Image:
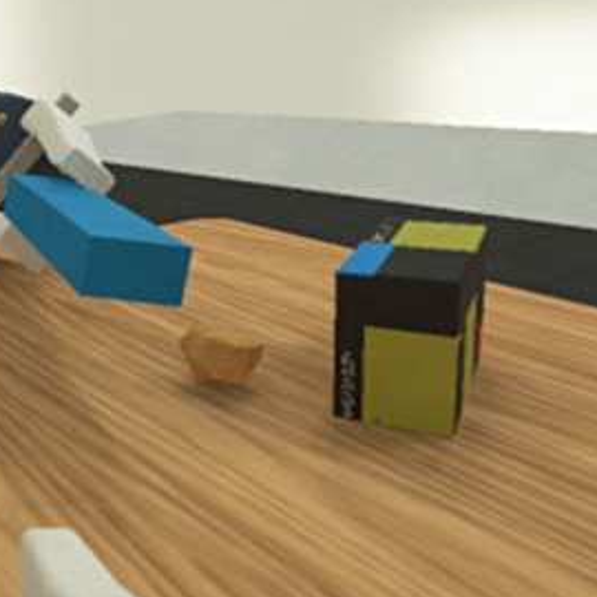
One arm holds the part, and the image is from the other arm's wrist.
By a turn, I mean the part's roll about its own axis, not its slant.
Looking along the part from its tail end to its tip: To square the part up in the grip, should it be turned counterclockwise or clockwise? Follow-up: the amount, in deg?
Counterclockwise, 30.8 degrees
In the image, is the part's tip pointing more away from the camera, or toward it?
Toward
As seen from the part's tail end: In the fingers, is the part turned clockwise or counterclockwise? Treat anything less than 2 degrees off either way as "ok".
Clockwise
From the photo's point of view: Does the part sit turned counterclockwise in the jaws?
Yes
